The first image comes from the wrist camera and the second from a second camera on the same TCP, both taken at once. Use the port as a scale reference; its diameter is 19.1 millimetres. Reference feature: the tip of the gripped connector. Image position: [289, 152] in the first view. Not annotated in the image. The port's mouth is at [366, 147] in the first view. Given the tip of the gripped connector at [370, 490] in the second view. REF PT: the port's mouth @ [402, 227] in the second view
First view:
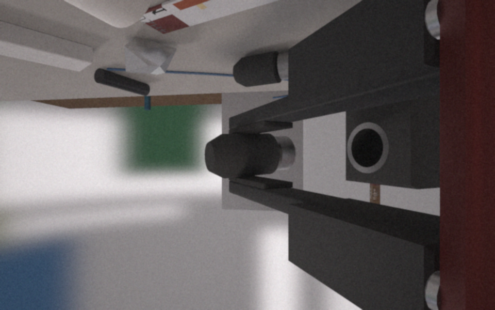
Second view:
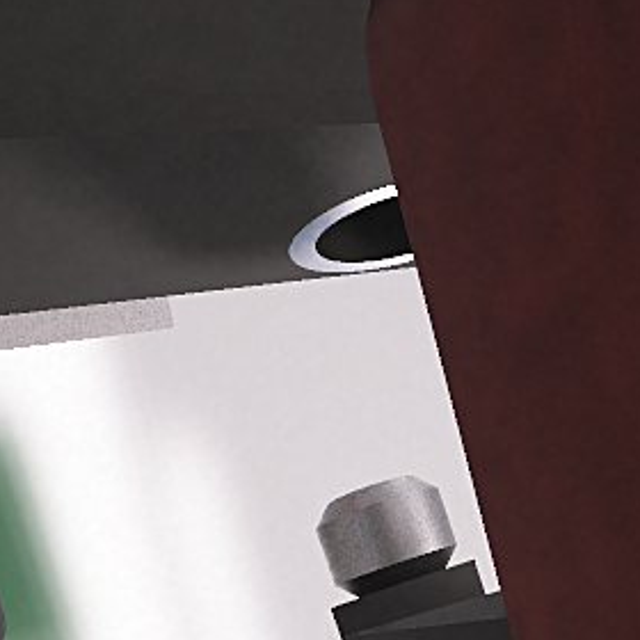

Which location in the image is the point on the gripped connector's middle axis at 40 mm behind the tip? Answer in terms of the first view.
[223, 156]
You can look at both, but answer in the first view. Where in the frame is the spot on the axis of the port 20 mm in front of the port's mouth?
[333, 147]
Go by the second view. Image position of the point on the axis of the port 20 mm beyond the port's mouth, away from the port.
[447, 415]
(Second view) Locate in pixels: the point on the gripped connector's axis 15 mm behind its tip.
[404, 590]
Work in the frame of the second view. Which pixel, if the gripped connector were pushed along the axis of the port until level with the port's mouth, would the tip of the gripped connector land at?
[326, 320]
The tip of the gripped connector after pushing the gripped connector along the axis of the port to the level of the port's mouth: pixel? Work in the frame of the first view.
[323, 152]
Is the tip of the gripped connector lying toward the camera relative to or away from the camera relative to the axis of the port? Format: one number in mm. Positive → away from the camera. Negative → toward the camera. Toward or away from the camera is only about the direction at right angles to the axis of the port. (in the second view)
29.6
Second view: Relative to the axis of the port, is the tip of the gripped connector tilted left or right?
Left
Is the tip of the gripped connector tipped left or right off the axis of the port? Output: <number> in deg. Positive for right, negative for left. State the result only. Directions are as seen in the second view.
-5
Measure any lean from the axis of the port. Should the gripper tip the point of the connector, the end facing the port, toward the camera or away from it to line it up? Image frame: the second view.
Toward the camera
